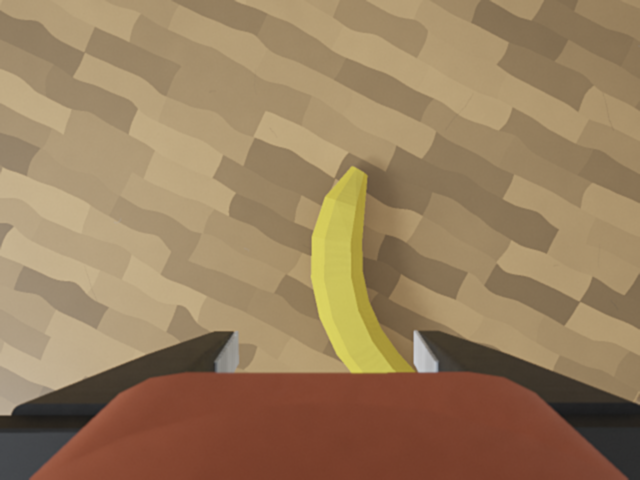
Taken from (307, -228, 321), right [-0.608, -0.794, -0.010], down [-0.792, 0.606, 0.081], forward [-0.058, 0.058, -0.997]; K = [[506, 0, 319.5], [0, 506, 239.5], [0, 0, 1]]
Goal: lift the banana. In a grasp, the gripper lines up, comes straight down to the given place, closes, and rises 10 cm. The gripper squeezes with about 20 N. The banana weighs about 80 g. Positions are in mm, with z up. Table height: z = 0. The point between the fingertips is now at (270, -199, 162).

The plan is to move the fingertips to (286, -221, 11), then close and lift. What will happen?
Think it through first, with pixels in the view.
Open fingertips: (292, 233) and (383, 233)
Their height above the table: 11 mm
Way in: clear.
The fingers overlap it by 16 mm from their tips.
Width at the pads: 30 mm
Once gripped, the pads press on it head-on.
Weight: about 80 g
Center of mass: (357, 304), 44 mm horizontally from the middle of where it's gripped
The pads can hold that.
Answer: It's held firmly, and lifts cleanly.
